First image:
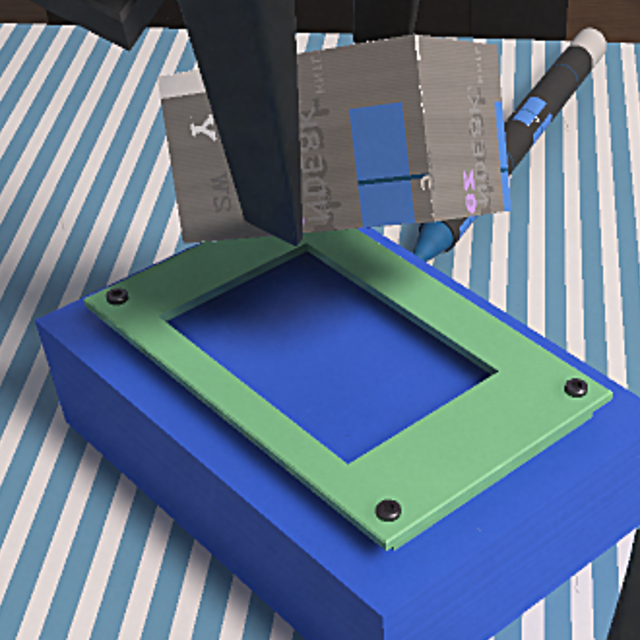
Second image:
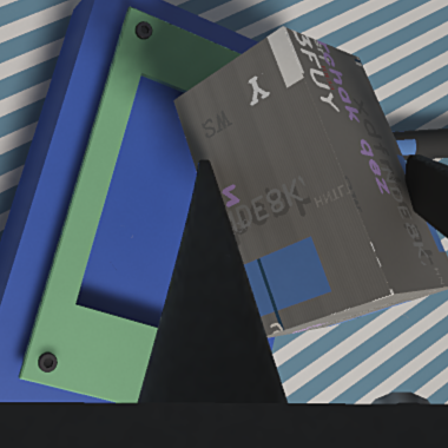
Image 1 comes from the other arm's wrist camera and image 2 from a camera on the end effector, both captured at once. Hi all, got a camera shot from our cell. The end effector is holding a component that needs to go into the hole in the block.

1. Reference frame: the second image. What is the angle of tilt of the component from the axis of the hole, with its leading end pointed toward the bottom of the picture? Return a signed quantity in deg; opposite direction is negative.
18

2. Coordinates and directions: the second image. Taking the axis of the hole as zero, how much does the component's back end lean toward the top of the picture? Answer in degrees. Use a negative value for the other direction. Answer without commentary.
18

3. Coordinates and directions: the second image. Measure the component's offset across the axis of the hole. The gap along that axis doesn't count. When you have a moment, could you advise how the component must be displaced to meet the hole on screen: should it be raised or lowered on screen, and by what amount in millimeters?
Raised, 3.5 mm

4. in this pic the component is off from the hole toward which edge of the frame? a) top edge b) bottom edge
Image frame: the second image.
b

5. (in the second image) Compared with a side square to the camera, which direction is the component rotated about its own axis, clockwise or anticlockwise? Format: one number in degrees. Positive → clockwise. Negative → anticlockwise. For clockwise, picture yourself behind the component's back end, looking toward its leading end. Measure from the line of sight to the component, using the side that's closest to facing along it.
15

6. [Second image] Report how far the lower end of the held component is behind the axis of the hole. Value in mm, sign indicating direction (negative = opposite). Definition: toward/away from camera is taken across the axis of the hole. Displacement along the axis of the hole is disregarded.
7.7

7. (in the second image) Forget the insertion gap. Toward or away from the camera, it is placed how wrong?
Too far away from the camera

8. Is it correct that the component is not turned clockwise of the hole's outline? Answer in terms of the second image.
Yes

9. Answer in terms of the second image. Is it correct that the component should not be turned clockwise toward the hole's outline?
No

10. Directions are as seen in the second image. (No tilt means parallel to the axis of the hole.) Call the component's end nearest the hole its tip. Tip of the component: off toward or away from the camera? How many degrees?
Toward, 27°
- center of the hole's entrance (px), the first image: [325, 343]
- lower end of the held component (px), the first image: [348, 227]
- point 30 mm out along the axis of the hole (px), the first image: [313, 223]
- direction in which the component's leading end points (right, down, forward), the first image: [0.10, 0.96, 0.27]
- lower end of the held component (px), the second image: [253, 214]
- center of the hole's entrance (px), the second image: [178, 208]
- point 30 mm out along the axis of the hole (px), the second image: [232, 201]
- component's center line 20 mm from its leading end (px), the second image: [324, 180]
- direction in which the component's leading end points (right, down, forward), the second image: [-0.65, 0.42, 0.63]
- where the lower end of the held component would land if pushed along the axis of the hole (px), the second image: [205, 218]
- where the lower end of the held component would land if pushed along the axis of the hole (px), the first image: [356, 327]

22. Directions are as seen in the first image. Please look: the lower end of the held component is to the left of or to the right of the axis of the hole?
right

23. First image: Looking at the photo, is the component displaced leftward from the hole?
No
